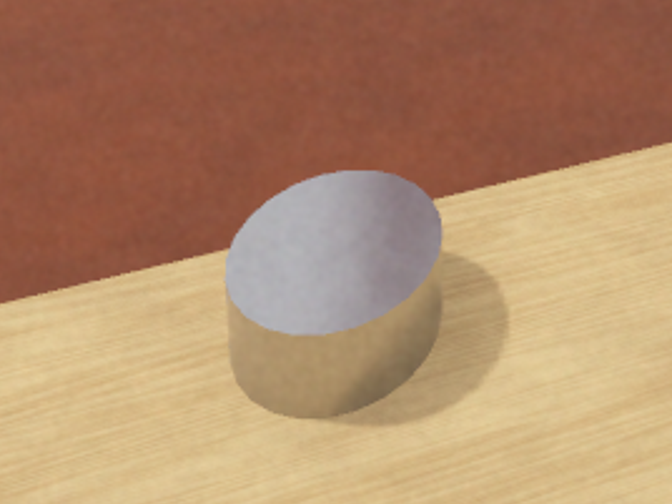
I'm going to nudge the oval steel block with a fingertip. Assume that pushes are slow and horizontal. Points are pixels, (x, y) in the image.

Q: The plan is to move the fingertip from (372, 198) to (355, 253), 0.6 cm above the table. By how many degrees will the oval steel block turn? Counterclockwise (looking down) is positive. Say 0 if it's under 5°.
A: 0

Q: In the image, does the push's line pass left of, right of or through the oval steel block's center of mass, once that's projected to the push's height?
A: Through it

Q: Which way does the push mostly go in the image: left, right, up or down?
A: down
